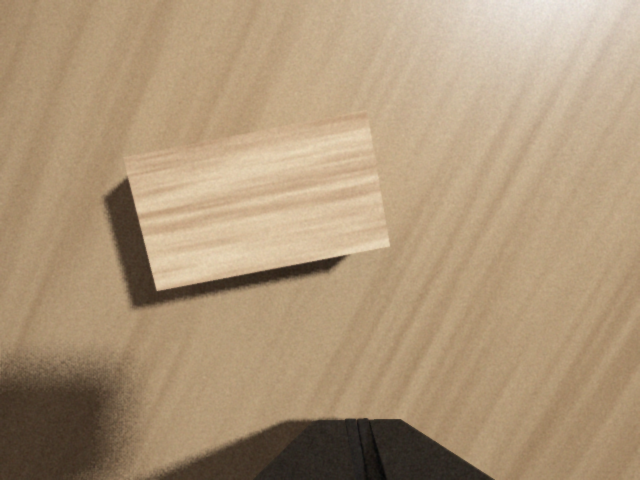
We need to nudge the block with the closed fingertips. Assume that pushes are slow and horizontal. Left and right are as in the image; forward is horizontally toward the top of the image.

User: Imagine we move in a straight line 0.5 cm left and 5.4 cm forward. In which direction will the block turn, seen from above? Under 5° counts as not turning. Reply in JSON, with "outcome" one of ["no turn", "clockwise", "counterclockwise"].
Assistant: {"outcome": "counterclockwise"}

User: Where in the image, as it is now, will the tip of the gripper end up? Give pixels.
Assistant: (334, 178)

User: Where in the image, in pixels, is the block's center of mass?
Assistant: (263, 197)

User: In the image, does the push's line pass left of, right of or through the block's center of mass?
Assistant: Right of it
